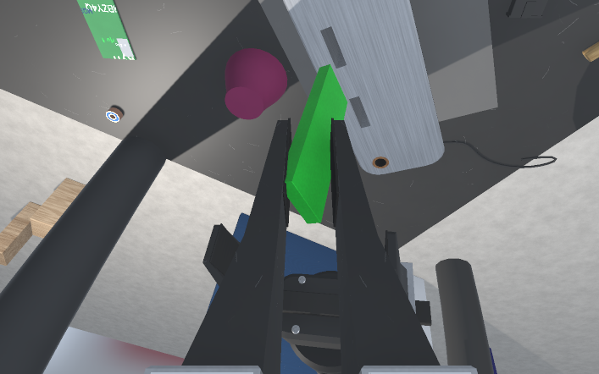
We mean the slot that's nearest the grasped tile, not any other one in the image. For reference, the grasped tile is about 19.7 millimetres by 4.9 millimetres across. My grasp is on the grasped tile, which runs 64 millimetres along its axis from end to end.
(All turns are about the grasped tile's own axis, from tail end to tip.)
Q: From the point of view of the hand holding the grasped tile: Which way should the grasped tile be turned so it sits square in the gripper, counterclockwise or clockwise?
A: clockwise
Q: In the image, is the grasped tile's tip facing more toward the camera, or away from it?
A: away
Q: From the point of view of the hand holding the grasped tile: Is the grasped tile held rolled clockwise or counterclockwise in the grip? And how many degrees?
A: counterclockwise, 26°
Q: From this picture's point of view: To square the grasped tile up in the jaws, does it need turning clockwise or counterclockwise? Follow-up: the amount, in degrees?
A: clockwise, 26°
